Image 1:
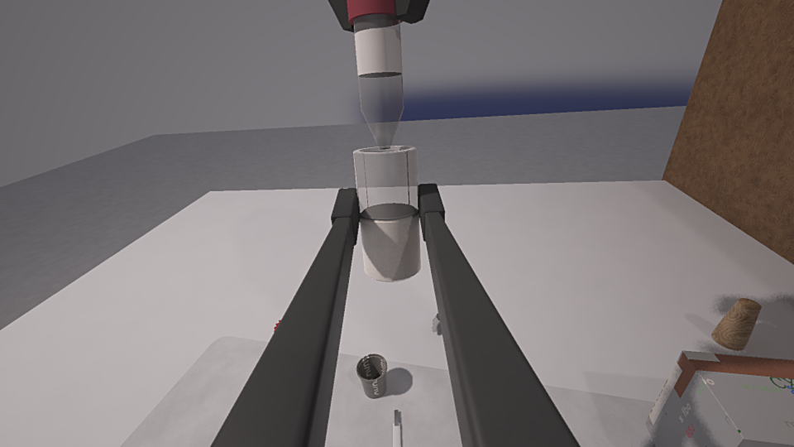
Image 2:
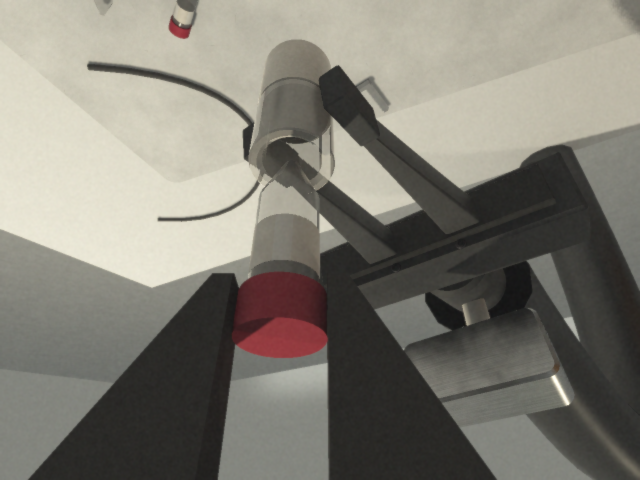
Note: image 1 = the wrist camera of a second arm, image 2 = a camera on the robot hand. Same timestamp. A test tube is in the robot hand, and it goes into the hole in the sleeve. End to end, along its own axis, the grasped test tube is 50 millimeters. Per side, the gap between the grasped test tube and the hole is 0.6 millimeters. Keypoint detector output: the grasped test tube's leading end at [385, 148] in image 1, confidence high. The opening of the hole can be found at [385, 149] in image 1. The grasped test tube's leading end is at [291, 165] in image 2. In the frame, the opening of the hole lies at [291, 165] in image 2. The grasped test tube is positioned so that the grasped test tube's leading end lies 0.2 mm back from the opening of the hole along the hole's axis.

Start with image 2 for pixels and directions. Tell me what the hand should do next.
It's lined up and straight, so push it straight in.
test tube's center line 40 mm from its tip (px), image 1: [376, 23]
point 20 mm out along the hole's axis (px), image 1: [381, 90]
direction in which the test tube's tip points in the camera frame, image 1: [0.05, 0.95, 0.32]
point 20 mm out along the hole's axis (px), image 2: [288, 220]
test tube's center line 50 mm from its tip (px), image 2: [280, 337]
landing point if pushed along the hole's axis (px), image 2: [291, 165]
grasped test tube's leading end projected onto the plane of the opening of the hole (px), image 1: [385, 149]
